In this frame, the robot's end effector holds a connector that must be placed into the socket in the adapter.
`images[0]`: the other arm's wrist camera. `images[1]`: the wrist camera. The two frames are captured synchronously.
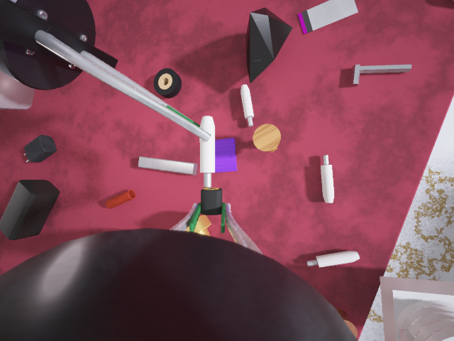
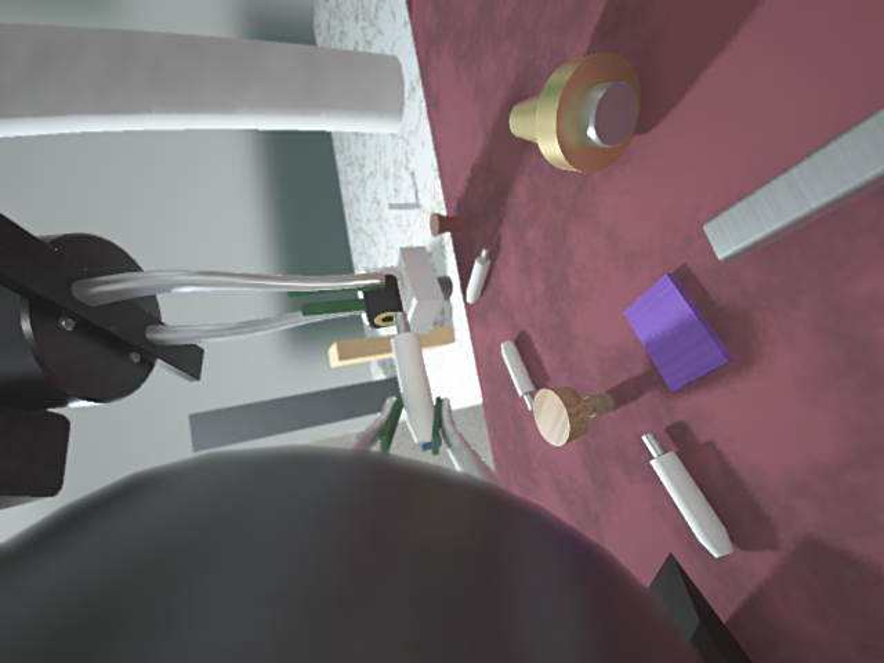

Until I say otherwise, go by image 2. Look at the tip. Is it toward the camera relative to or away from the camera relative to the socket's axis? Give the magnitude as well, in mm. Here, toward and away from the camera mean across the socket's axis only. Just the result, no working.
toward, 3.1 mm
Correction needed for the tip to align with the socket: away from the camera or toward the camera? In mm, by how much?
away, 3.1 mm
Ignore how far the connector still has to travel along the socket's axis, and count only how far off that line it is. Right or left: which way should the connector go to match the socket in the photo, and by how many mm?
Left, 4.8 mm
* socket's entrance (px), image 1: (211, 188)
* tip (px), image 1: (207, 187)
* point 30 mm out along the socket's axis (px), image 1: (211, 145)
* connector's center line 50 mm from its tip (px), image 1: (207, 117)
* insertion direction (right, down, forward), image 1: [0.00, 1.00, 0.02]
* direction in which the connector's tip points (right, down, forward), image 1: [0.00, 1.00, 0.02]
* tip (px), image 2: (399, 313)
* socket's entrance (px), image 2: (388, 318)
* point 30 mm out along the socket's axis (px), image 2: (402, 390)
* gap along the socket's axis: 0.2 mm
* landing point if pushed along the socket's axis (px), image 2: (399, 313)
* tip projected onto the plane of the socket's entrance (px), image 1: (207, 187)
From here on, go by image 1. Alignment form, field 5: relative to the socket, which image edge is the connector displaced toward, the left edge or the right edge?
Left edge
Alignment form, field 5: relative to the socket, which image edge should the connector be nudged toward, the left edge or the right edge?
Right edge
